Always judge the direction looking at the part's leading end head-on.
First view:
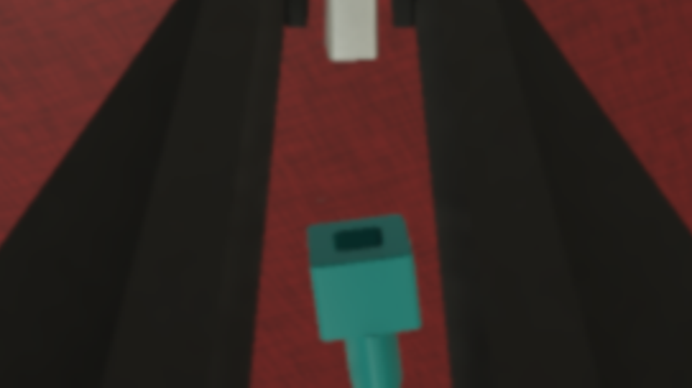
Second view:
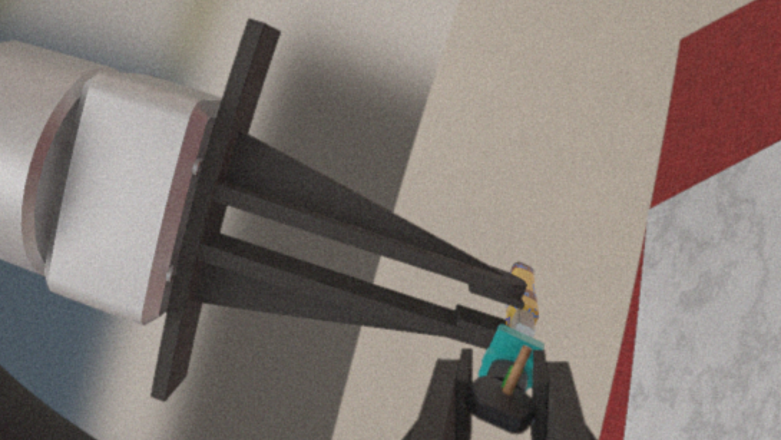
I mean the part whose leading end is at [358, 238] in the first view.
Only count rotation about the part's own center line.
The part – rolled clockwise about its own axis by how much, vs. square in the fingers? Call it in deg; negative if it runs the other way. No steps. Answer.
-23
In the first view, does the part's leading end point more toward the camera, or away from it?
toward
